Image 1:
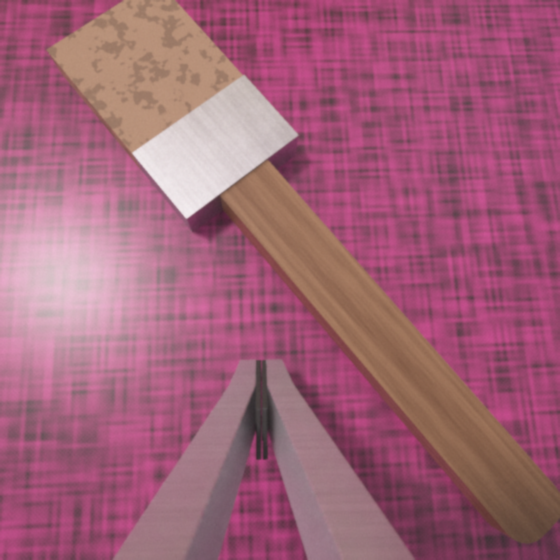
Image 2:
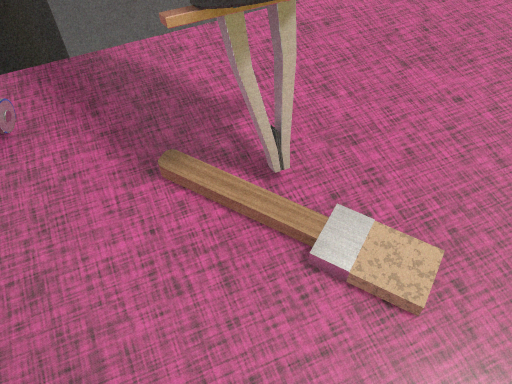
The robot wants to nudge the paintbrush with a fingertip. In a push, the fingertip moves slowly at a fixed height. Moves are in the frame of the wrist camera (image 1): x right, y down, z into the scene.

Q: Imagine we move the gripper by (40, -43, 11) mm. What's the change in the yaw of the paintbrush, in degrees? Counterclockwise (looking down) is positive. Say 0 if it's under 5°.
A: 25
